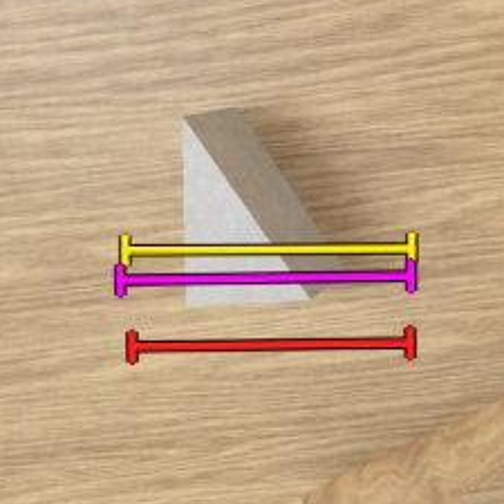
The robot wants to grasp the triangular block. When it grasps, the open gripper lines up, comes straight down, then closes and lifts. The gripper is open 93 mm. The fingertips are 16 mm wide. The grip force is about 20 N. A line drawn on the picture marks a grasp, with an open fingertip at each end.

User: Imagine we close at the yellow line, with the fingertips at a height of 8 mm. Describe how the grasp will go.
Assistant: It's held firmly, and lifts cleanly.
